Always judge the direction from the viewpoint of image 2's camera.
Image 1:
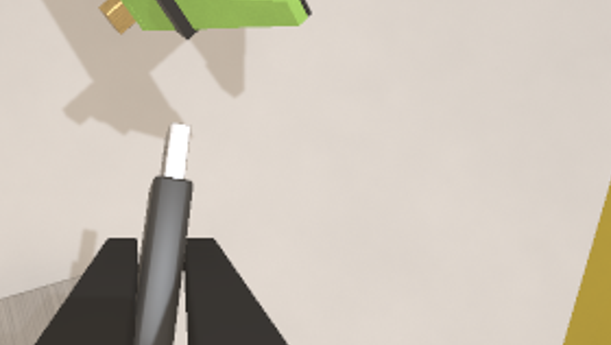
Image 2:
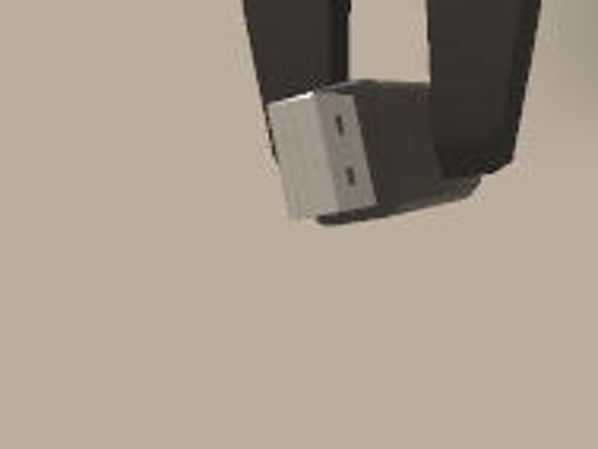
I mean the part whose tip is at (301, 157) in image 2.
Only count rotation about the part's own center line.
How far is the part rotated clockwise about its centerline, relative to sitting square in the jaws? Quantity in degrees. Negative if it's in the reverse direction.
-5
